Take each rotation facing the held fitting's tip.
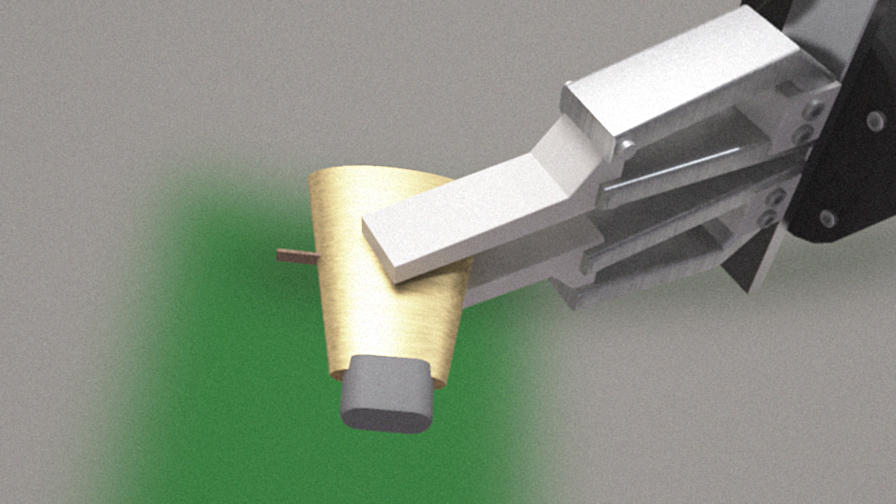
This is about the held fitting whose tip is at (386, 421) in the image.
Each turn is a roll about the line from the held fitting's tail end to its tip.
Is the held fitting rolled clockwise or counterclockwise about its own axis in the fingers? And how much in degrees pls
clockwise, 6°
